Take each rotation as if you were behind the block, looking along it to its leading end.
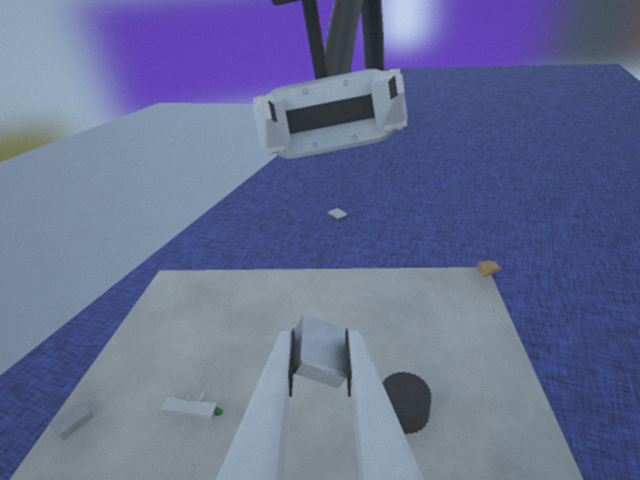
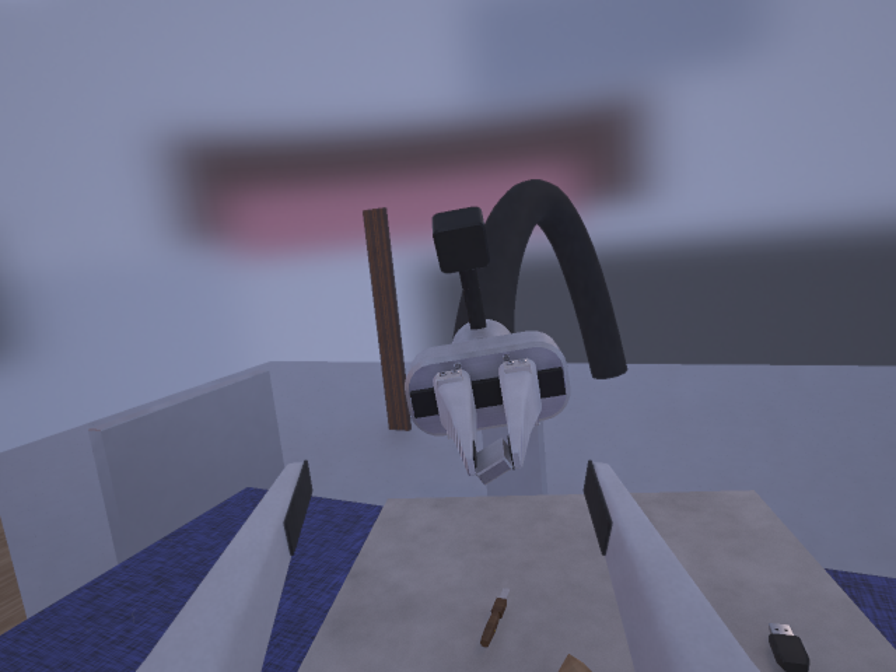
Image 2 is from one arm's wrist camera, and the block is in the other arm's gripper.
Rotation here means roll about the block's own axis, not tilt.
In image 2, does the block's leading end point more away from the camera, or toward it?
toward
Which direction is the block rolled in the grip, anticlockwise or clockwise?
clockwise
